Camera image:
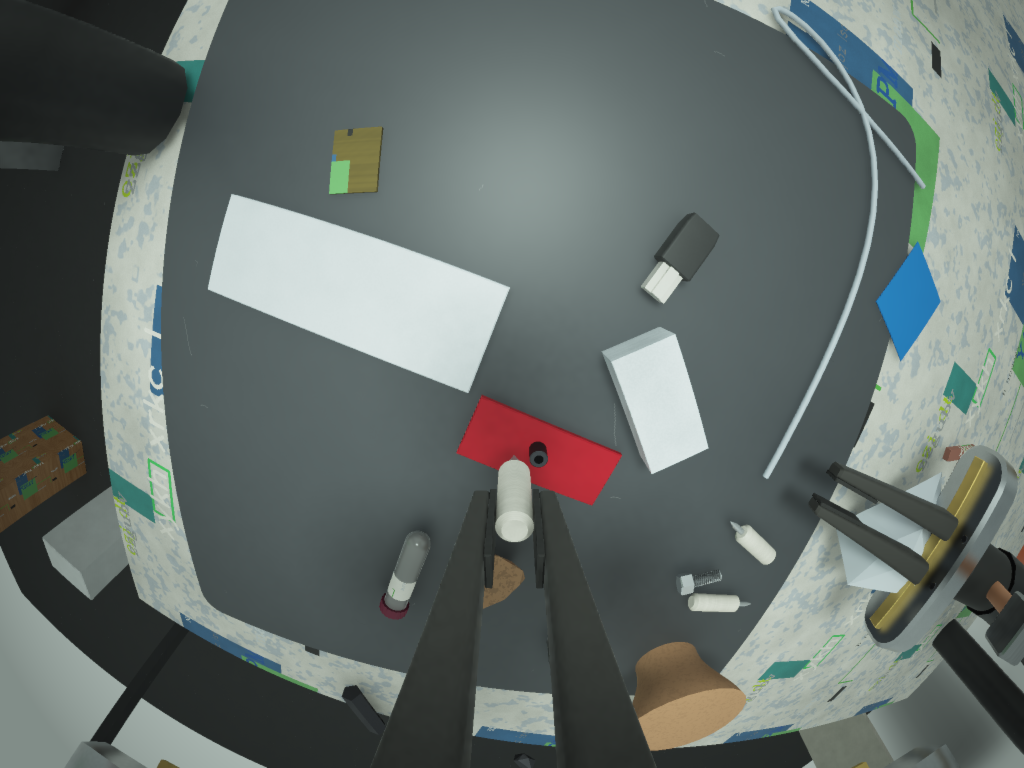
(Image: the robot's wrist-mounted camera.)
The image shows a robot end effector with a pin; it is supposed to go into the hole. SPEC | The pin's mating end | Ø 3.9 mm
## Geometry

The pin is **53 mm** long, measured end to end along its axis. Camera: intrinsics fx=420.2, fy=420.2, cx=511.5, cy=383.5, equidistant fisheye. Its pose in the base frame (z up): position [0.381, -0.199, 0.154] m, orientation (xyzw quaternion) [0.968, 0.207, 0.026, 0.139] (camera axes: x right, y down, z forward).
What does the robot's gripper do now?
Shift the pin 11 mm right and 10 mm away from the camera. Then guide it straight in.
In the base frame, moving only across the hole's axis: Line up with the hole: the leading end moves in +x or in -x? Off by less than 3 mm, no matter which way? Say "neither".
+x
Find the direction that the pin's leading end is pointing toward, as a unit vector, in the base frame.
[-0.01, 0.00, -1.00]
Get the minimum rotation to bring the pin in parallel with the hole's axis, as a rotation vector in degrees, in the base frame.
[0, 0, 0]
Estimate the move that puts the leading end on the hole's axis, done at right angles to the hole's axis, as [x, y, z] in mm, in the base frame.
[14.0, -3.4, 0.0]
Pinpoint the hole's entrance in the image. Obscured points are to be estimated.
(538, 459)
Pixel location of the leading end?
(514, 455)
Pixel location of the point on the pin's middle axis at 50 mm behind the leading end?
(514, 524)
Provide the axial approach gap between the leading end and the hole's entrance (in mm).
14 mm
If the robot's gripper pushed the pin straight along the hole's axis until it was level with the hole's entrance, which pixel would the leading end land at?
(514, 442)
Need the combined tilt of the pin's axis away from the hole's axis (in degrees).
0.3°
